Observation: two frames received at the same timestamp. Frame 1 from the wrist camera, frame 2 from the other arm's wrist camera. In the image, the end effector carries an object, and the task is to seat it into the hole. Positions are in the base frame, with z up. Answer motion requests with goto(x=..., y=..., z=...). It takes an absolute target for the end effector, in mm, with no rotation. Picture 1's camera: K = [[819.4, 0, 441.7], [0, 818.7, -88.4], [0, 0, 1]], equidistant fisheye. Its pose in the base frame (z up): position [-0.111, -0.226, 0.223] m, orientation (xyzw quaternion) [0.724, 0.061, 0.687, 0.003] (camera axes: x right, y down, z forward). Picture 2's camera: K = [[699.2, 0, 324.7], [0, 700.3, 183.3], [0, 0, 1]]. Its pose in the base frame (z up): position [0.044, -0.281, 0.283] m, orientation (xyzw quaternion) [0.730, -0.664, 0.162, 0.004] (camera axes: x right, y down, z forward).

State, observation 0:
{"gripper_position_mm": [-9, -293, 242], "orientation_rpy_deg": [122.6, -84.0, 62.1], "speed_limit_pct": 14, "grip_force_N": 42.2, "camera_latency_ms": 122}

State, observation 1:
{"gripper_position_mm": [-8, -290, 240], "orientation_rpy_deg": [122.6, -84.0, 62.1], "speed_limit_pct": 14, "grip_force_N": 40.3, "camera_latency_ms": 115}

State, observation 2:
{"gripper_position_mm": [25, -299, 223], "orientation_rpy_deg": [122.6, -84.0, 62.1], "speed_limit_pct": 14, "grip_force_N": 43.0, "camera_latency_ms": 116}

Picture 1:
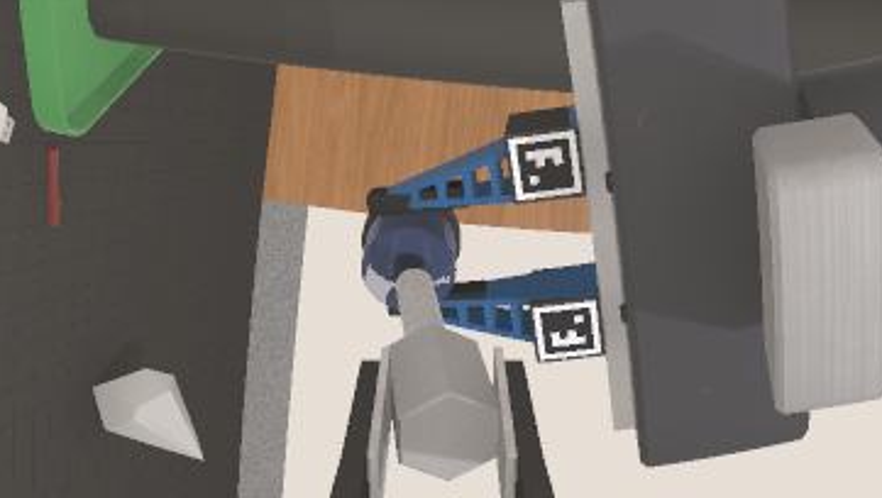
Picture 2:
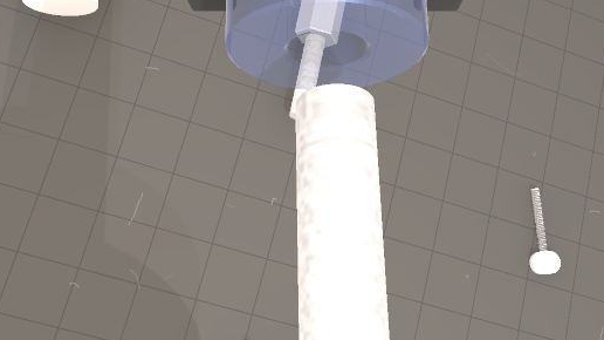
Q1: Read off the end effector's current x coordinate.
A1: 25
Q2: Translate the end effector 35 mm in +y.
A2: goto(x=25, y=-264, z=223)
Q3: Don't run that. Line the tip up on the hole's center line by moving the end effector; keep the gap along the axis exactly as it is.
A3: goto(x=25, y=-299, z=221)
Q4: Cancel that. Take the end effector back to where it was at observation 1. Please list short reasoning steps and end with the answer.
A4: Now at [25, -299, 223]
Move by [-33, 9, 17]
x: 25 - 33 = -8
y: -299 + 9 = -290
z: 223 + 17 = 240
=> goto(x=-8, y=-290, z=240)
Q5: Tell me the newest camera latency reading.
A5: 116 ms
